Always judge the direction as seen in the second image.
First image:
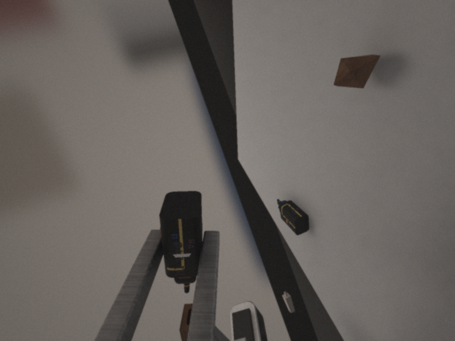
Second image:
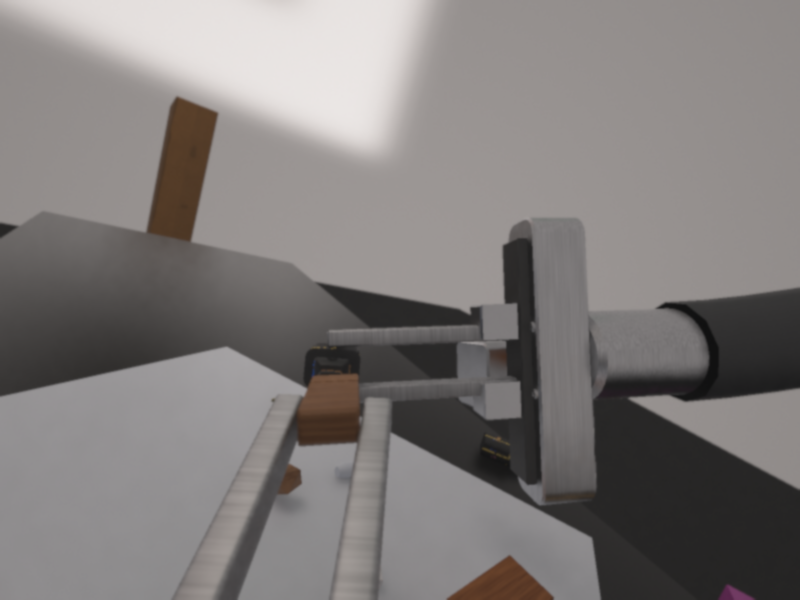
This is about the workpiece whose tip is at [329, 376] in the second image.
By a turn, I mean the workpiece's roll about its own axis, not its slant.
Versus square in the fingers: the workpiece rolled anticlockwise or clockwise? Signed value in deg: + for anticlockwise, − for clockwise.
-6
